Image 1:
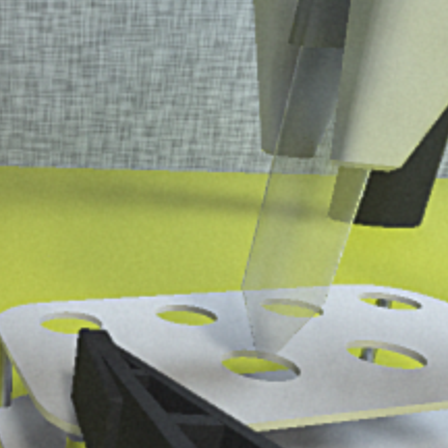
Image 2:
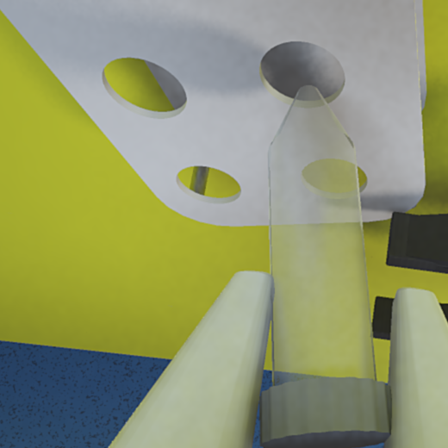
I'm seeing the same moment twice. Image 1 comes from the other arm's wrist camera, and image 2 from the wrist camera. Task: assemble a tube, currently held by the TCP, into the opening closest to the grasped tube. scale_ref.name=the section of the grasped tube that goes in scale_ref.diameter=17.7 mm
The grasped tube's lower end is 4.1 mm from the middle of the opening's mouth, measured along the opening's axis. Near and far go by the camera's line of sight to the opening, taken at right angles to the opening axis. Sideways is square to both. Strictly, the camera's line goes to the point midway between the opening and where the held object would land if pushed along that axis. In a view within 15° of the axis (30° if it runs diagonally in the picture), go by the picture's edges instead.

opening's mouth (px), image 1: [259, 364]
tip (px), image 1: [265, 352]
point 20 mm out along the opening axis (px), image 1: [276, 286]
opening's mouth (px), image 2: [302, 77]
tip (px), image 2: [308, 93]
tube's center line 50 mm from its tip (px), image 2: [320, 312]
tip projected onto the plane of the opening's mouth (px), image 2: [310, 78]
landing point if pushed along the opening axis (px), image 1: [261, 367]

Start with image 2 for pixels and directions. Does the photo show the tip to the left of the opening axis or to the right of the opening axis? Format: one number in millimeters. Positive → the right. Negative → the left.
1.7

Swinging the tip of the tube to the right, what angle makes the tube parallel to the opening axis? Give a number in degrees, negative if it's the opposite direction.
8

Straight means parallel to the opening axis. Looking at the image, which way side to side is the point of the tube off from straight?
Left

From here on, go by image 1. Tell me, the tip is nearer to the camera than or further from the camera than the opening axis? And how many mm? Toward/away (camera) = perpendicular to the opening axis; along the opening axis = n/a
nearer, 1.6 mm

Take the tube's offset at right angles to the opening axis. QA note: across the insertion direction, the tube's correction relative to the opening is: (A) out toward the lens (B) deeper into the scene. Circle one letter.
B
